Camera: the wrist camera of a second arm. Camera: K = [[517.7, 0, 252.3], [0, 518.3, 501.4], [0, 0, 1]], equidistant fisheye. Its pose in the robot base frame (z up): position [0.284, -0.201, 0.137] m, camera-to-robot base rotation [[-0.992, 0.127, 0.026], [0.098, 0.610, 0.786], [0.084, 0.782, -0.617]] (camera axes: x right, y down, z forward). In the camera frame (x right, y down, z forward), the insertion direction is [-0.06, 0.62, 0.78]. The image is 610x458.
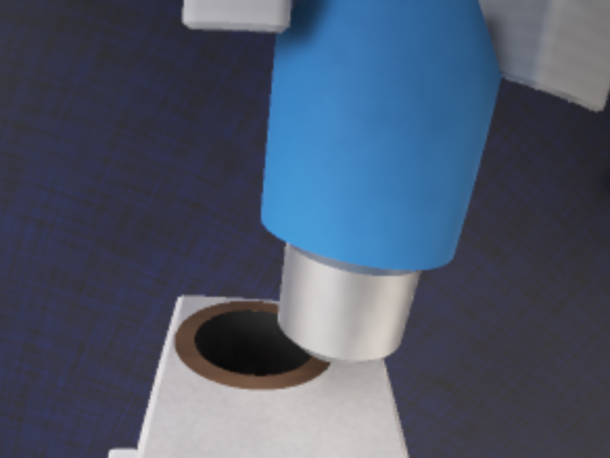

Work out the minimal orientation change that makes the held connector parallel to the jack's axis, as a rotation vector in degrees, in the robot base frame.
[0, 0, 0]
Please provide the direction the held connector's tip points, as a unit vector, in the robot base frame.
[0.16, 0.99, 0.00]
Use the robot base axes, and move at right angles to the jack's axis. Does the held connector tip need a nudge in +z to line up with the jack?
No
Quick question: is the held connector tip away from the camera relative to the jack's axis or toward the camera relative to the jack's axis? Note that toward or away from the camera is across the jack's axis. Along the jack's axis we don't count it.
Toward
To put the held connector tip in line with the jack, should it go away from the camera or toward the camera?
Away
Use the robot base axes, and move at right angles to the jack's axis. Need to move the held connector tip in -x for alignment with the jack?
No
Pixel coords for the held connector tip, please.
(337,339)
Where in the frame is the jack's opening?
(254,340)
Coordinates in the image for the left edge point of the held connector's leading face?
(294,332)
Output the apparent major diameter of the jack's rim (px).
120 px
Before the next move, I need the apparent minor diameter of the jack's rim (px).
66 px
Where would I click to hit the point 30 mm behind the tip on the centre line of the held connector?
(386,73)
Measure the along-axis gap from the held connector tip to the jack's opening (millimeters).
2.9 mm
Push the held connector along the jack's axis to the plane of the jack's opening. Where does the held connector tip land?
(333,359)
